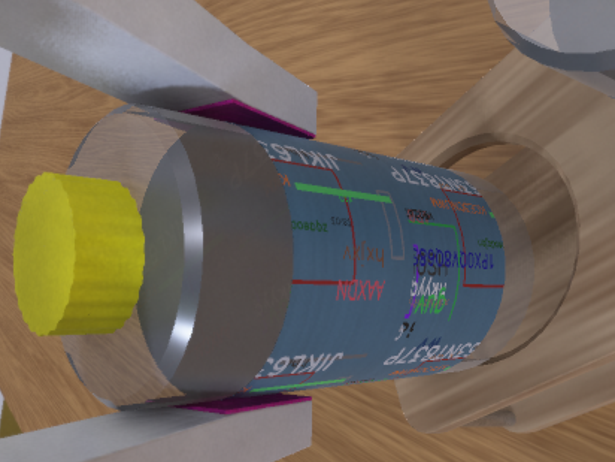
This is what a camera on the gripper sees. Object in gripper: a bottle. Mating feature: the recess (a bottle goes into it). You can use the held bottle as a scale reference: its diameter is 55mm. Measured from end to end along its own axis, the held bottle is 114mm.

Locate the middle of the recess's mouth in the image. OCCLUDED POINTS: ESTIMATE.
[469, 248]
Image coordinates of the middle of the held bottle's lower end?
[443, 271]
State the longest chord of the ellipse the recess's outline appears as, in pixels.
223 px
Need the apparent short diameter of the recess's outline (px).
174 px
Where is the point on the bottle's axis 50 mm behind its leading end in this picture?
[313, 266]
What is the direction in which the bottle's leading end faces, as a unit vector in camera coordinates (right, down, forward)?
[0.77, 0.02, 0.63]
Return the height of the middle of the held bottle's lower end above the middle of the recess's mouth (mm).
4.3 mm
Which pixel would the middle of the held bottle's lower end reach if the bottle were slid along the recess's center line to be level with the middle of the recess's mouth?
[453, 273]
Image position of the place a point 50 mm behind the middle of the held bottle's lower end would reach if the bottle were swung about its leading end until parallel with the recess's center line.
[297, 245]
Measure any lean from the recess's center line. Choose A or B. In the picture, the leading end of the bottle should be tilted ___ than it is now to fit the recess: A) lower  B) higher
A
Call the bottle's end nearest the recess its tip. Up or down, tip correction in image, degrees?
Down 4°
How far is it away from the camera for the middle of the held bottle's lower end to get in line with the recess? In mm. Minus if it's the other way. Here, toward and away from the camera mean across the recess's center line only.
-3.7
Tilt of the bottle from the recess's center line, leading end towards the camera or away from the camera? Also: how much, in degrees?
away, 8 deg
